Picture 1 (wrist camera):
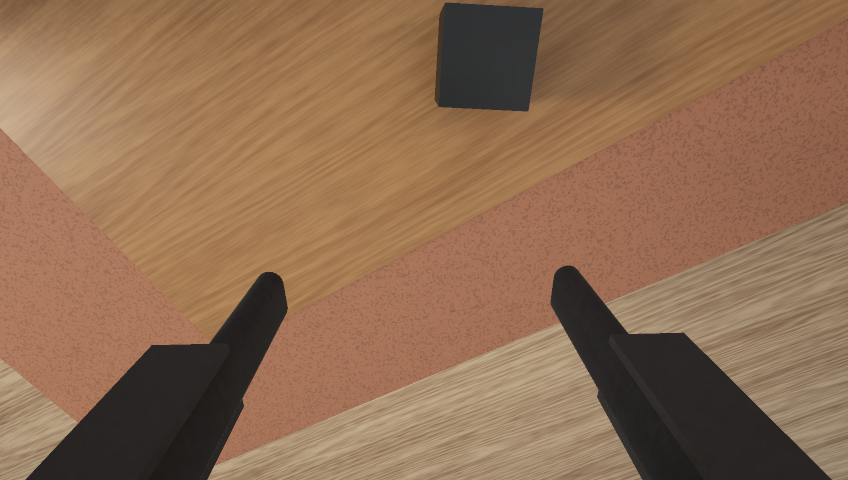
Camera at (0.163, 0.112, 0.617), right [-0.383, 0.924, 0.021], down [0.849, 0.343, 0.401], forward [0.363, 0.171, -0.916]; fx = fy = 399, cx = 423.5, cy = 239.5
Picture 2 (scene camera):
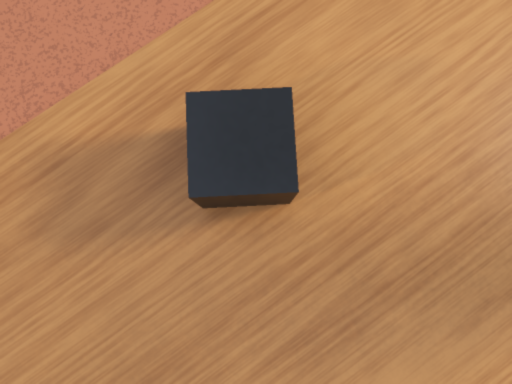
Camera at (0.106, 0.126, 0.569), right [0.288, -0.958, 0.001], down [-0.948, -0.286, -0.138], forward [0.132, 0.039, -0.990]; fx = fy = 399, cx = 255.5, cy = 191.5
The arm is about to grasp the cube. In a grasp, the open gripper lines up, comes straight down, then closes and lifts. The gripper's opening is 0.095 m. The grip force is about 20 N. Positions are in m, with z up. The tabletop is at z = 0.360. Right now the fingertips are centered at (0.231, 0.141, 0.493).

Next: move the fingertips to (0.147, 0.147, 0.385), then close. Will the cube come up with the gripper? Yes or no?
Yes

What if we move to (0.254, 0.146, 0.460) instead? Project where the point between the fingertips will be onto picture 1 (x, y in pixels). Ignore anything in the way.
(407, 297)

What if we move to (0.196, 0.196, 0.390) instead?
(526, 181)

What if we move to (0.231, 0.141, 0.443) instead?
(418, 236)
